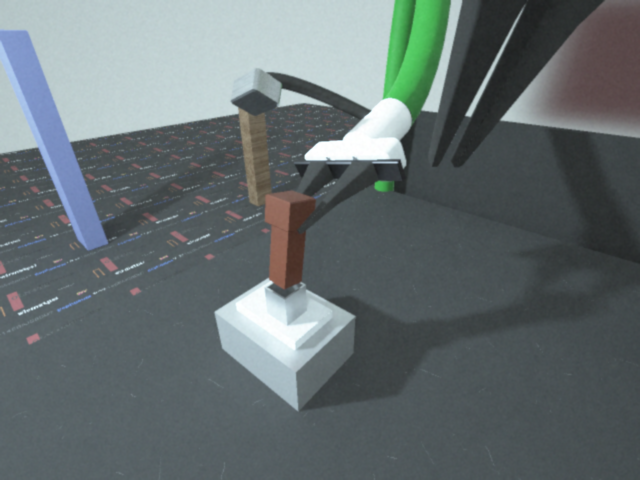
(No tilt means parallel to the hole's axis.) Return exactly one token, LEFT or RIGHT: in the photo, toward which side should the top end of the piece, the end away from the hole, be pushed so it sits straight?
LEFT
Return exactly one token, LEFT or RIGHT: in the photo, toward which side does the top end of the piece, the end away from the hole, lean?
RIGHT
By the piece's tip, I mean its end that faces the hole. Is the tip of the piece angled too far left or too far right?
Too far left
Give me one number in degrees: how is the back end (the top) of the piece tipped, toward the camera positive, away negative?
-8°
